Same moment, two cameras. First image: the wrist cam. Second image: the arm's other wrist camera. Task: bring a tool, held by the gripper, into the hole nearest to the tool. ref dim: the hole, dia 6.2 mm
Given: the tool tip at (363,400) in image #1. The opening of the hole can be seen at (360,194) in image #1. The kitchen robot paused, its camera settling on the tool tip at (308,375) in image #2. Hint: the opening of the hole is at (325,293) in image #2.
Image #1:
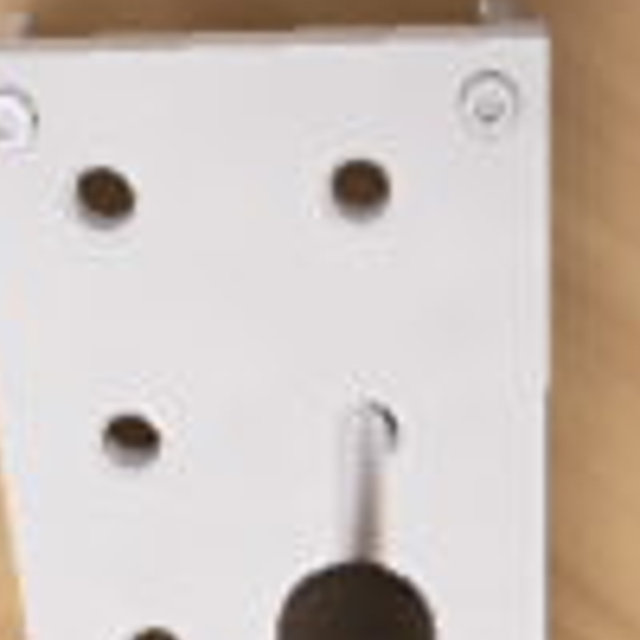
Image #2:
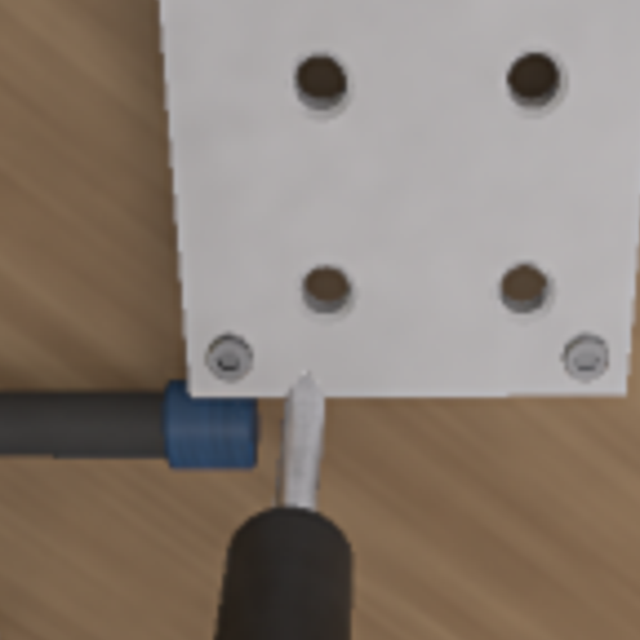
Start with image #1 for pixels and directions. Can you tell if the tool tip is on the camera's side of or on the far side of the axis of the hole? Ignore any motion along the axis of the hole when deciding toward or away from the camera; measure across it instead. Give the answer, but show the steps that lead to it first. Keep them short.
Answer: Image #1: tip at (363,400), hole at (360,194)
Image #2: tip at (308,375), hole at (325,293)
Let g be the gap along the axis, d the offset away from image #1's camera, and s the offset to the right in image #1
s ≈ 0.1 mm
In image #1 it looks 16.4 mm out along the axis: 0.33 g + 0.95 d = 16.4
In image #2 it looks 8.6 mm out along the axis: 0.37 g - 0.92 d + 0.11 s = 8.6
Solving: g = 35.5 mm, d = 4.9 mm
Answer: Far side

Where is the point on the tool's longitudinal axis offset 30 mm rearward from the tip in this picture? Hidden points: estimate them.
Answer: (358,565)

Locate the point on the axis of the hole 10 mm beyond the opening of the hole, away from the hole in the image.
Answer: (360,231)

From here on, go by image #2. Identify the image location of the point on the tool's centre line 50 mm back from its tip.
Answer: (284,618)

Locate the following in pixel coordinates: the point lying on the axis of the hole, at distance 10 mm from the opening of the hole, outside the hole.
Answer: (321,325)

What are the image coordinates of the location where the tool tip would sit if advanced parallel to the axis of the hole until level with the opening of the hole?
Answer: (324,253)

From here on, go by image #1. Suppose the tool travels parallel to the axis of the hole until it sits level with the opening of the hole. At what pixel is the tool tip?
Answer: (362,246)

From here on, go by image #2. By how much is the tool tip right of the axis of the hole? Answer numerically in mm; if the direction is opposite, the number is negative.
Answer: -0.7
